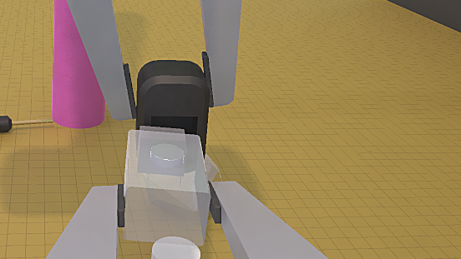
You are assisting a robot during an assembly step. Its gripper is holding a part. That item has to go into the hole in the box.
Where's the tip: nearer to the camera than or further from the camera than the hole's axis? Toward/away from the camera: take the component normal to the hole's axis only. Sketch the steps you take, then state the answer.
Tip at (160, 139), hole at (173, 130)
Gap along the axis ≈ 3.5 mm
Pushed straight in, it lands at (159, 134)
Its miss has a component of 2.3 px further from the camera
Scale that way ≈ 2.46 px/mm
Offset = 2.3 / 2.46 = 0.9 mm
So: further

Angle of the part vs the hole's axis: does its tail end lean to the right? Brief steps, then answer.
Tip at (160, 139)
30 mm back along its center line: (163, 186)
If it were straight, that would be at (167, 190)
The difference has a component of 3.0 px to the left
At about 3.31 px/mm, that's 3.0 / 3.31 = 0.9 mm
Its tail end leans asin(0.9 / 30) = 2° that way, so its tip points to the right
So: no

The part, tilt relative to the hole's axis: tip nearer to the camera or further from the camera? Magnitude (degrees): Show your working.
If it were straight, the part would be seen about 31° from end-on
It's seen about 28° from end-on
Its tail end leans 31 - 28 = 3° nearer to the camera, so its tip points further from the camera
So: further, 3 degrees

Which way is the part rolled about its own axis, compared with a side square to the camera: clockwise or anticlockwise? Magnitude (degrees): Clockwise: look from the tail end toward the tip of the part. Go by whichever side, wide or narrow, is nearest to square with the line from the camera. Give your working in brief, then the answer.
Across its tip, its midline runs from (139, 138) to (181, 141)
Square to the camera, that would run from (139, 141) to (181, 138)
So it's rolled about 9° clockwise
So: clockwise, 9 degrees

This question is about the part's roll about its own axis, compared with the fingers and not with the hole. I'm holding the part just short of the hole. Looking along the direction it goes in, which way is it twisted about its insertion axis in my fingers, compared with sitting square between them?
Clockwise

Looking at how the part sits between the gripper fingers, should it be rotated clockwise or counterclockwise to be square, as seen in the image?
Counterclockwise

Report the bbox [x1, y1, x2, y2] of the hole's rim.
[150, 116, 197, 144]
